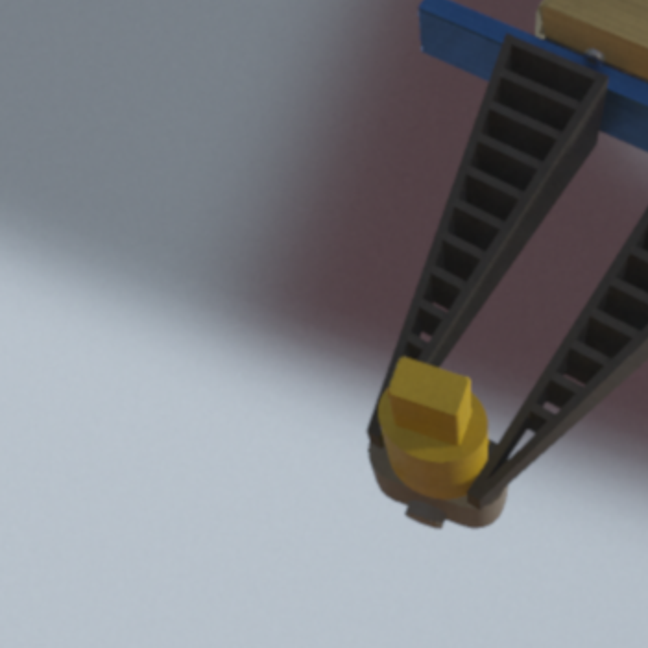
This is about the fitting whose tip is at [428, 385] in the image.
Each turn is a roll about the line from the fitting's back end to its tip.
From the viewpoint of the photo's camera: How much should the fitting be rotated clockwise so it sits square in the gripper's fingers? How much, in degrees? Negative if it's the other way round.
13
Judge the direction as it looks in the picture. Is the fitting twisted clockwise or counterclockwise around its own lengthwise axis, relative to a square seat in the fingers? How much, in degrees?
counterclockwise, 13 degrees
